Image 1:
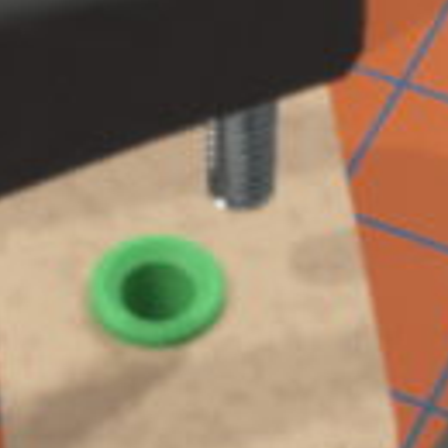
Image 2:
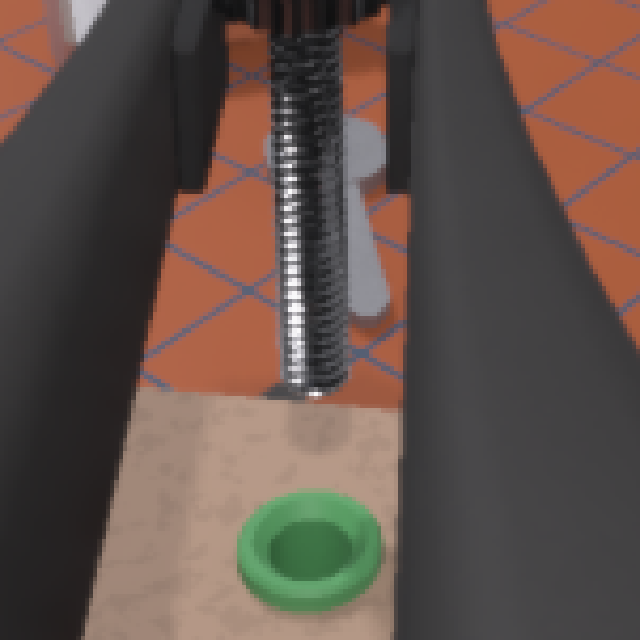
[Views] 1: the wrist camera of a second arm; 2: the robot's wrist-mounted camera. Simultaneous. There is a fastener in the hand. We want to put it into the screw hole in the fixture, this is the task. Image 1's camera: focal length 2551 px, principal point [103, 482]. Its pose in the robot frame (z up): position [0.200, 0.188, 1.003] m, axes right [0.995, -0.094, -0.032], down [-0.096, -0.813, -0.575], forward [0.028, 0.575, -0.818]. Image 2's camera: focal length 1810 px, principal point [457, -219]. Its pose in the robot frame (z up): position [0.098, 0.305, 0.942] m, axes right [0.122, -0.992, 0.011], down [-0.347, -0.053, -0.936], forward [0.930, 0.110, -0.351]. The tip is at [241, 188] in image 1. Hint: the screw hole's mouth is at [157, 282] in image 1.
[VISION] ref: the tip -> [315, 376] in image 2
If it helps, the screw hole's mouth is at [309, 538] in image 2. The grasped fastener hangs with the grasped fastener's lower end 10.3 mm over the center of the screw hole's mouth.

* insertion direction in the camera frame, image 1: [0.03, 0.57, 0.82]
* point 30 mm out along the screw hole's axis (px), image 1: [151, 35]
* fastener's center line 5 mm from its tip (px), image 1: [241, 147]
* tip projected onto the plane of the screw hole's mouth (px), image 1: [239, 267]

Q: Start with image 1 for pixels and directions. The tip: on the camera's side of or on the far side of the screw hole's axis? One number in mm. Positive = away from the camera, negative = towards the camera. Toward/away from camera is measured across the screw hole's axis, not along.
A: 1.7
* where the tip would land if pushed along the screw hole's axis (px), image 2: [317, 474]
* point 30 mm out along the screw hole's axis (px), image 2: [303, 229]

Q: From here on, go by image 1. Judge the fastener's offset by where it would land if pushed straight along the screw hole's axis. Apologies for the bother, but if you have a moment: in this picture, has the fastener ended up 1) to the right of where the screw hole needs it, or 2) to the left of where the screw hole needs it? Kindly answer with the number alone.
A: 1

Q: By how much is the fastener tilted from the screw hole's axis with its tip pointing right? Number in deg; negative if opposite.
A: 0.0
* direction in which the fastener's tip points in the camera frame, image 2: [0.00, 0.94, 0.35]
